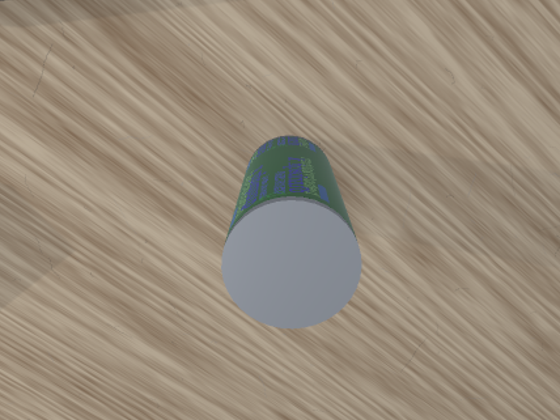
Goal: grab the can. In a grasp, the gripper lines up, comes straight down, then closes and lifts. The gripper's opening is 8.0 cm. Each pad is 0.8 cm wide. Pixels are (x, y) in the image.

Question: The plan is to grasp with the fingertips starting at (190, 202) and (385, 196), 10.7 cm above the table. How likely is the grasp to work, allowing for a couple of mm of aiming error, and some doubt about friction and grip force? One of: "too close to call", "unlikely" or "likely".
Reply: too close to call
